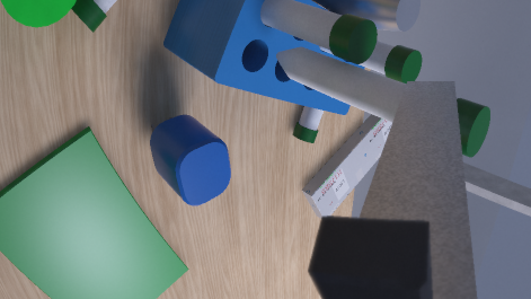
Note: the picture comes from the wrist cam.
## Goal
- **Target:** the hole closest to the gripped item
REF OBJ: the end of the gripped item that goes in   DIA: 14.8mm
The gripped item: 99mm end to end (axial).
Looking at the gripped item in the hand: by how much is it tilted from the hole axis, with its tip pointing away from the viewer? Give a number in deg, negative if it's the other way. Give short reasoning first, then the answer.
If it were straight, the gripped item would be seen about 44° from end-on
It's seen about 43° from end-on
Its rear end leans 44 - 43 = 1° toward the viewer, so its tip points away from the viewer
So: +1

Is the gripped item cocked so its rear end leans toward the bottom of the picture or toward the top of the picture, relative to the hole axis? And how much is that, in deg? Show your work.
Tip at (279, 55)
50 mm back along its center line: (362, 89)
If it were straight, that would be at (363, 92)
The difference has a component of 2.8 px toward the top of the picture
At about 2.62 px/mm, that's 2.8 / 2.62 = 1.1 mm
Its rear end leans asin(1.1 / 50) = 1° that way, so its tip points toward the bottom of the picture
So: 1 degree up

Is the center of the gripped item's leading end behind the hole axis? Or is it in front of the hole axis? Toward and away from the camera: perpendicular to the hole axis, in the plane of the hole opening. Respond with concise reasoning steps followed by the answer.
Tip at (279, 55), hole at (255, 55)
Gap along the axis ≈ 10.4 mm
Pushed straight in, it lands at (265, 49)
Its miss has a component of 6.4 px away from the viewer
Scale that way ≈ 1.58 px/mm
Offset = 6.4 / 1.58 = 4.1 mm
So: Behind

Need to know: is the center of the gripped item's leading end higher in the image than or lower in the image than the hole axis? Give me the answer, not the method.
Higher

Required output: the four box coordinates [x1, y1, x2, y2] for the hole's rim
[241, 39, 268, 72]

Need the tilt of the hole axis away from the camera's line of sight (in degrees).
41
